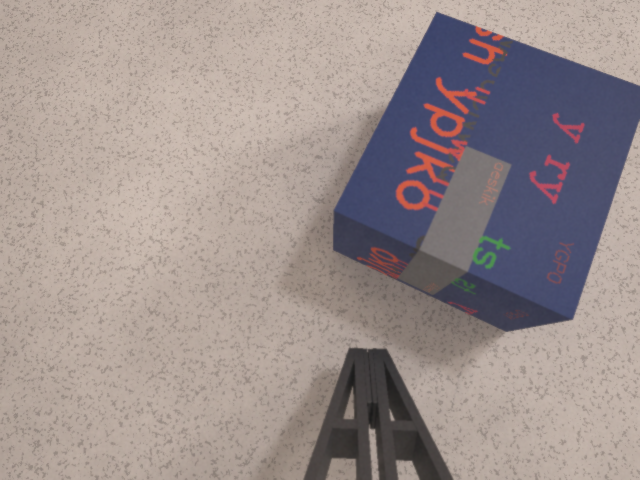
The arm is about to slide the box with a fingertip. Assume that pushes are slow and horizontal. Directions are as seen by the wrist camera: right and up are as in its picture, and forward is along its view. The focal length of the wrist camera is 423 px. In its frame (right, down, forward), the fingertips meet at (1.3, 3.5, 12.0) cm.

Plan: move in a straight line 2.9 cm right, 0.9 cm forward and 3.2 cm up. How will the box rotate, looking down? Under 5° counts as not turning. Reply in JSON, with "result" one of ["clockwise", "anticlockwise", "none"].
{"result": "anticlockwise"}

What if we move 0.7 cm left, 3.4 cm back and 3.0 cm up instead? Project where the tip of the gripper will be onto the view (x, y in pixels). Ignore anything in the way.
(351, 260)

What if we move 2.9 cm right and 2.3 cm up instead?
(468, 282)
